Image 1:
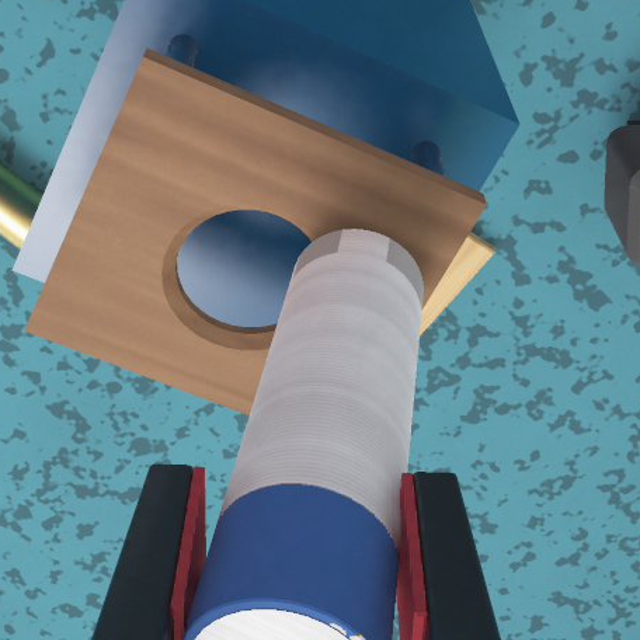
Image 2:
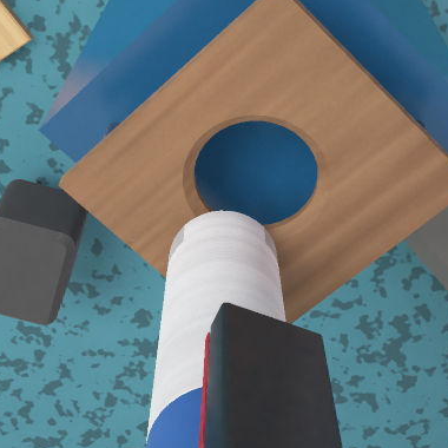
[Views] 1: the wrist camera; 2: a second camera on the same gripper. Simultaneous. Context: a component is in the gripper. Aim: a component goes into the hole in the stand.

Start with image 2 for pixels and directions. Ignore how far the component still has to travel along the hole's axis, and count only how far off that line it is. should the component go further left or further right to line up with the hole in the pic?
further right

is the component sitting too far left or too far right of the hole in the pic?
too far left

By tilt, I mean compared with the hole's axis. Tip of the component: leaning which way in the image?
Left

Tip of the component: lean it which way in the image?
Right

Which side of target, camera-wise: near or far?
Far.

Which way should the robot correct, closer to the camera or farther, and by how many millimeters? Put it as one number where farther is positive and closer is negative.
-17 mm

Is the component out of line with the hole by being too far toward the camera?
No

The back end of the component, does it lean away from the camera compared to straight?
No

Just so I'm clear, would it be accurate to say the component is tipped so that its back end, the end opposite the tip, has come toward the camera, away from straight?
Yes
